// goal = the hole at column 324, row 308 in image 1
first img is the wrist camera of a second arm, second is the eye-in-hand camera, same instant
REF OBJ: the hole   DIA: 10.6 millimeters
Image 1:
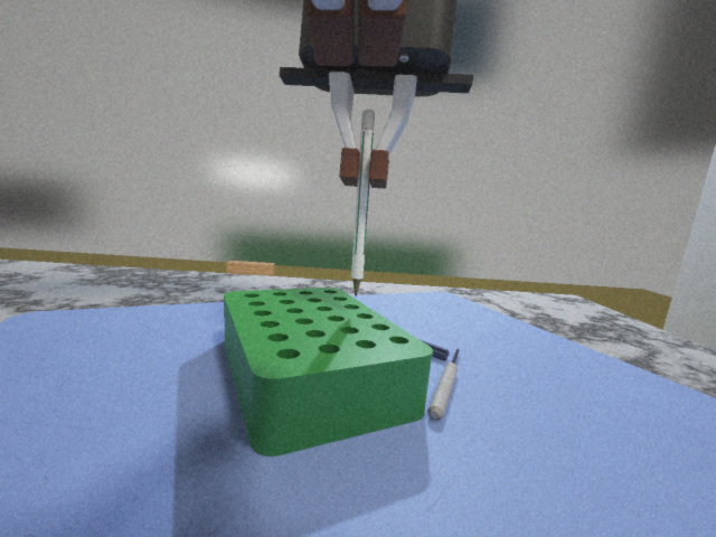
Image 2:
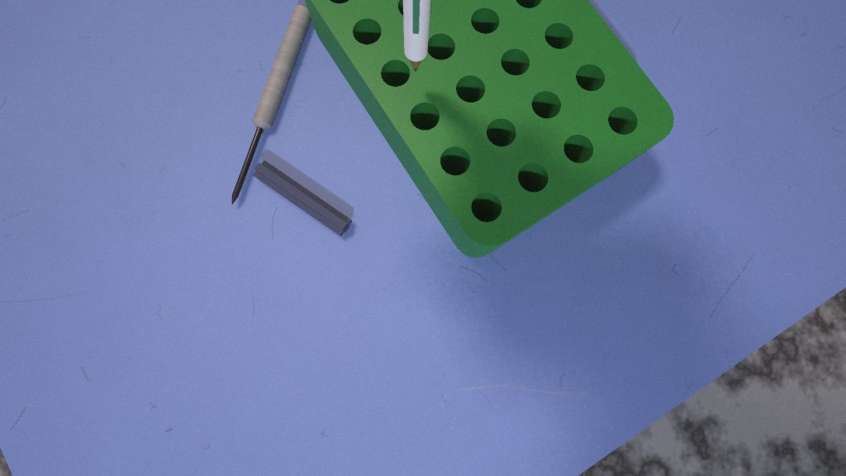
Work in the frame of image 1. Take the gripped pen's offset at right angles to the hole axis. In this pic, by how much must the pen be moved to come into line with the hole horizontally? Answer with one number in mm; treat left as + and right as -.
+19.6 mm
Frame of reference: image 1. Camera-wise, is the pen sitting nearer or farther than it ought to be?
nearer
